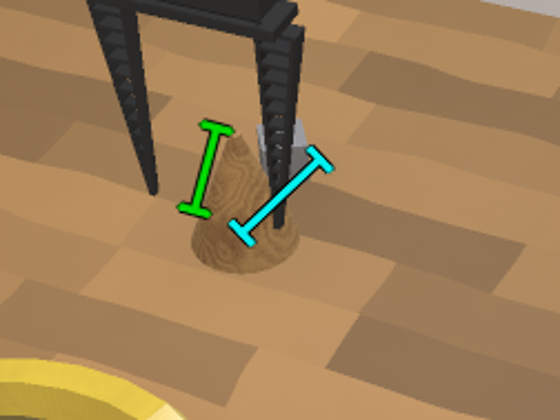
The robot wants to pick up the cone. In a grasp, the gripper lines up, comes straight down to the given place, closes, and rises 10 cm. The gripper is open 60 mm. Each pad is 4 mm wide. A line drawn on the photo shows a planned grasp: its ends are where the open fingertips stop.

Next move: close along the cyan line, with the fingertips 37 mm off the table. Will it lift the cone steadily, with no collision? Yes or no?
No
